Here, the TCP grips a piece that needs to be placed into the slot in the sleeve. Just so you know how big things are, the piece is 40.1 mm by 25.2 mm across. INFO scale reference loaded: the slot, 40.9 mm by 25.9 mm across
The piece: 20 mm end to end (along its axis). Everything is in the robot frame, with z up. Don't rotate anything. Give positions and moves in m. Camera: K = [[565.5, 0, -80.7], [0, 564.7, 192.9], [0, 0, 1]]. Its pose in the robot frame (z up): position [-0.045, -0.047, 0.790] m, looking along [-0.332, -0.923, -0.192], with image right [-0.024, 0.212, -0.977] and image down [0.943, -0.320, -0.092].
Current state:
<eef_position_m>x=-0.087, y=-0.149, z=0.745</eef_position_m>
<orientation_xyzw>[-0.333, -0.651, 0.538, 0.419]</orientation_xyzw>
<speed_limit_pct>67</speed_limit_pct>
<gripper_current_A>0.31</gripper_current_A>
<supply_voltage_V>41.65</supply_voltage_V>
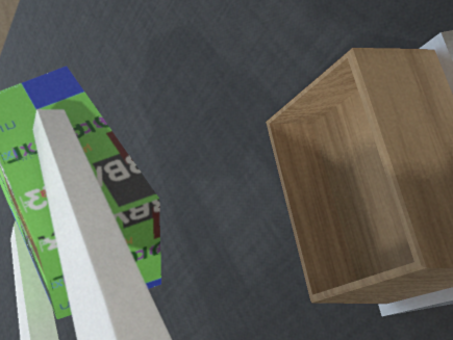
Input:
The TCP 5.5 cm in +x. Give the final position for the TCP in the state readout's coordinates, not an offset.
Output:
x=-0.032, y=-0.149, z=0.745
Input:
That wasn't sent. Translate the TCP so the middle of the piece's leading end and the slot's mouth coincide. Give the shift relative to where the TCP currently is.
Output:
x=0.000, y=0.007, z=-0.044
